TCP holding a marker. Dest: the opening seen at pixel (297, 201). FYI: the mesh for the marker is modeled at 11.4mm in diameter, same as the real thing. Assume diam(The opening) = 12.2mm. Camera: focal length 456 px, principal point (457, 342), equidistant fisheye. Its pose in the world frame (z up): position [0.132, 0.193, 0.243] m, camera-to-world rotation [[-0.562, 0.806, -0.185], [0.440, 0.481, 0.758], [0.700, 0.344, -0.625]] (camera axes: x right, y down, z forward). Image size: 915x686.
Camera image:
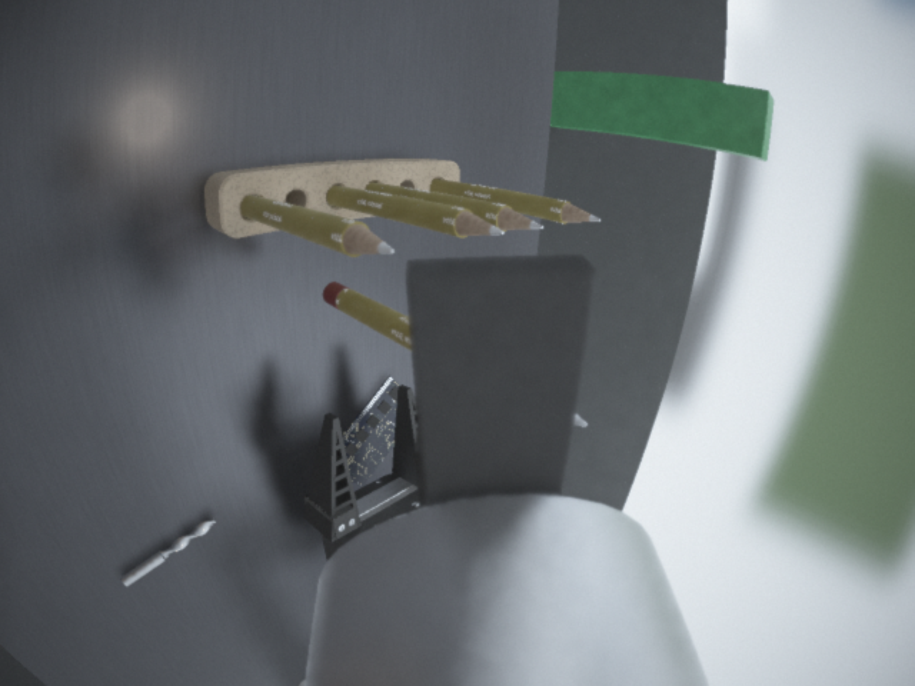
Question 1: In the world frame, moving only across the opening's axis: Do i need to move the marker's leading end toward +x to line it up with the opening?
No

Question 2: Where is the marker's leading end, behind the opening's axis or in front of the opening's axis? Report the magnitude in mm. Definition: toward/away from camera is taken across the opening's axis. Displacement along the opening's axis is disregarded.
Behind, 23 mm

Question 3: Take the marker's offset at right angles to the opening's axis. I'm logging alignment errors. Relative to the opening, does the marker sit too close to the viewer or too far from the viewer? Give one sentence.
It sits too far from the viewer.
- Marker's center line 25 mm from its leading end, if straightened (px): (359, 307)

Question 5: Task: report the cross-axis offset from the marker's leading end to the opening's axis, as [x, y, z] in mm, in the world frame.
[-26.0, -33.8, 0.0]
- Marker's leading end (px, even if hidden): (331, 292)

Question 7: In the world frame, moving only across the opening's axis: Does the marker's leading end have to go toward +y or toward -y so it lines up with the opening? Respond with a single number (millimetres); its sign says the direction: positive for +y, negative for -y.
-34

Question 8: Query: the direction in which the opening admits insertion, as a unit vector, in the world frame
[0.00, 0.00, -1.00]
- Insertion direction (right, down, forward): [-0.70, -0.34, 0.63]
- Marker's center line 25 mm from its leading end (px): (359, 307)
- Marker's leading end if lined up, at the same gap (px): (321, 206)
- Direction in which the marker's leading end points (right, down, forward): [-0.70, -0.34, 0.63]
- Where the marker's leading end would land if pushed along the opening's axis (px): (306, 279)
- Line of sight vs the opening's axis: 26.1 deg
